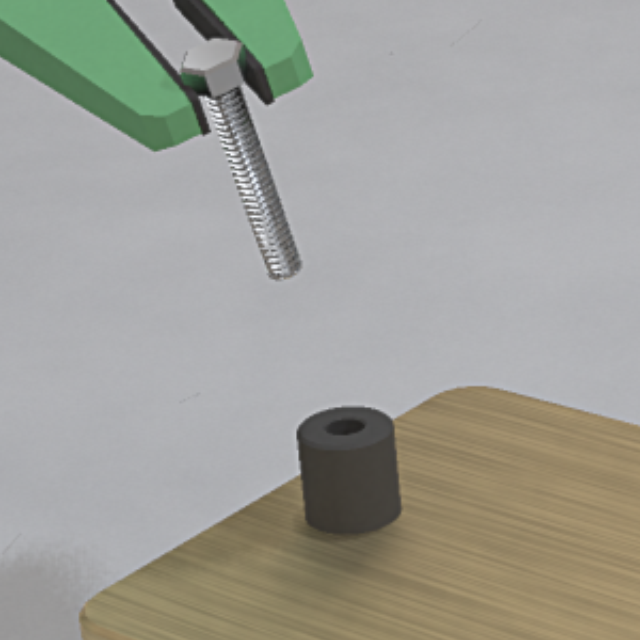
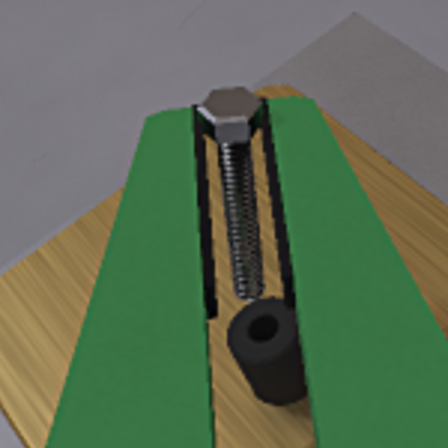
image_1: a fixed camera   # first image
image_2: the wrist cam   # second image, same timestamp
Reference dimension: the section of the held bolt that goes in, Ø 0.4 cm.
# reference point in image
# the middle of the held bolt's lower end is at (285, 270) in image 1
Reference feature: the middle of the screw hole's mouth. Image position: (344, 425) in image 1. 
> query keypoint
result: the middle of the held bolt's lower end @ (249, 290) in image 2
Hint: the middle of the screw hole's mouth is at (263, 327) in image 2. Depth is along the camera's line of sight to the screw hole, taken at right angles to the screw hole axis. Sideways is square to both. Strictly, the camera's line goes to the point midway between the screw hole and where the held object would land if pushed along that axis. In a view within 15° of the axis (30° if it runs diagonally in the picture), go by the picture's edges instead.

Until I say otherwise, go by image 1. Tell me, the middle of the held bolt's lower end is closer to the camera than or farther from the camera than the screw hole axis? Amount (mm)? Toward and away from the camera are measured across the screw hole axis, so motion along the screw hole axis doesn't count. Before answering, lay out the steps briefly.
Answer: Image 1: tip at (285, 270), screw hole at (344, 425)
Image 2: tip at (249, 290), screw hole at (263, 327)
Let g be the gap along the axis, d the offset away from image 1's camera, and s the offset to the right in image 1
s ≈ -4.6 mm
In image 1 it looks 17.3 mm out along the axis: 0.9 g + 0.43 d = 17.3
In image 2 it looks 4.6 mm out along the axis: 0.64 g - 0.64 d + 0.43 s = 4.6
Solving: g = 16.3 mm, d = 6.1 mm
Answer: 6.1 mm farther
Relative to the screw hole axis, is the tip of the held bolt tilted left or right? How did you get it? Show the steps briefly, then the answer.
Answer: Tip at (285, 270)
20 mm back along its center line: (232, 117)
If it were straight, that would be at (267, 95)
The difference has a component of 36.7 px left
At about 9.57 px/mm, that's 36.7 / 9.57 = 3.8 mm
Its back end leans asin(3.8 / 20) = 11° that way, so its tip points right
Answer: right
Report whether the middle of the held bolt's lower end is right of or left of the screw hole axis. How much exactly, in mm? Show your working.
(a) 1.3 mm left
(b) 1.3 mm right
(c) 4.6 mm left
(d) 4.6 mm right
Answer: Tip at (285, 270), screw hole at (344, 425)
Gap along the axis ≈ 16.4 mm
Pushed straight in, it lands at (299, 406)
Its miss has a component of 42.7 px left
Scale that way ≈ 9.19 px/mm
Offset = 42.7 / 9.19 = 4.6 mm
Answer: c
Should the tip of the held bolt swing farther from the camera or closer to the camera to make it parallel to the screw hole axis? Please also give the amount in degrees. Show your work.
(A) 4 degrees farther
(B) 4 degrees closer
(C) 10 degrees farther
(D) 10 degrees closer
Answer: If it were straight, the held bolt would be seen about 68° from end-on
It's seen about 58° from end-on
Its back end leans 68 - 58 = 10° closer to the camera, so its tip points farther from the camera
Answer: D
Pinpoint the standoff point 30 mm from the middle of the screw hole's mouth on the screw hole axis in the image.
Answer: (319, 166)
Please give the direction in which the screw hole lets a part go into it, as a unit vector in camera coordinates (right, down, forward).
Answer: [0.14, 0.89, 0.43]
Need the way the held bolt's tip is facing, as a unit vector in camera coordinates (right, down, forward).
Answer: [0.33, 0.76, 0.56]
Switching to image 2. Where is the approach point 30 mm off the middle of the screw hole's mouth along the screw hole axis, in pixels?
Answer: (187, 181)
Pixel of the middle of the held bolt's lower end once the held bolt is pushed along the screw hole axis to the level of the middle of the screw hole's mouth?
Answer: (288, 366)
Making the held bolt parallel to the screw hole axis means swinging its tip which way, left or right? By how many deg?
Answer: 15 degrees right
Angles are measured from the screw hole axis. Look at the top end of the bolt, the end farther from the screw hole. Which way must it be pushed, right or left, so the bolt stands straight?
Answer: Left
